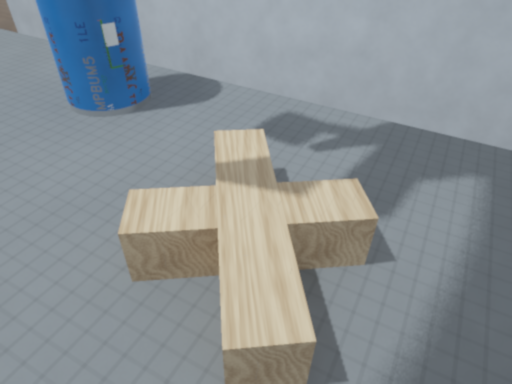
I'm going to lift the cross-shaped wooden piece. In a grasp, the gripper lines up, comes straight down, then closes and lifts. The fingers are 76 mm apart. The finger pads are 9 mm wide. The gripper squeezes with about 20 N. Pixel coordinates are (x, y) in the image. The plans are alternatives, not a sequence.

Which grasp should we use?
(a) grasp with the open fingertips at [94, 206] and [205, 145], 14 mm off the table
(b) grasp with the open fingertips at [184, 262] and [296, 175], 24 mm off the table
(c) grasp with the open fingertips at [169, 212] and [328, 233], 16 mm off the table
(b)

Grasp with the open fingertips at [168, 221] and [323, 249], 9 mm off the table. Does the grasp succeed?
No

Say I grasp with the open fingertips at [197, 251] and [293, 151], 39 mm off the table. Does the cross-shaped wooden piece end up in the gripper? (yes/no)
no
